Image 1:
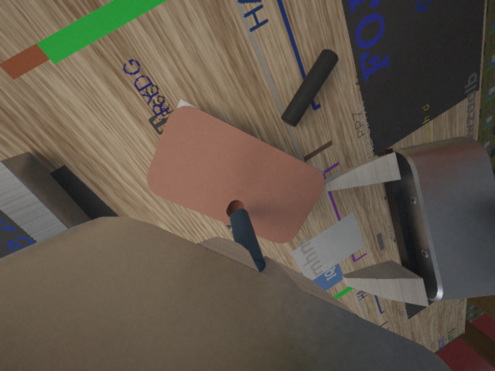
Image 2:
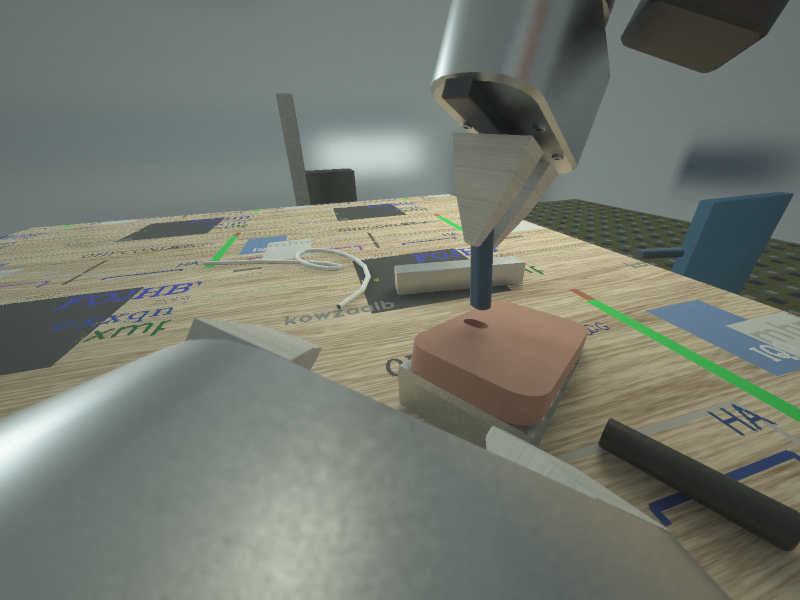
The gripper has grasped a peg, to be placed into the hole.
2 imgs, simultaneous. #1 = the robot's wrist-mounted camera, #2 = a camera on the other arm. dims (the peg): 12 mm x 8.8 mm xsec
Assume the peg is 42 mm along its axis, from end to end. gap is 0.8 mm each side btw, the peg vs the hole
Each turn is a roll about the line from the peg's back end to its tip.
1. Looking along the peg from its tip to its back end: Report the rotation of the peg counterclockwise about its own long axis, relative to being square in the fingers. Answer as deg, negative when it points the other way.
+30.4
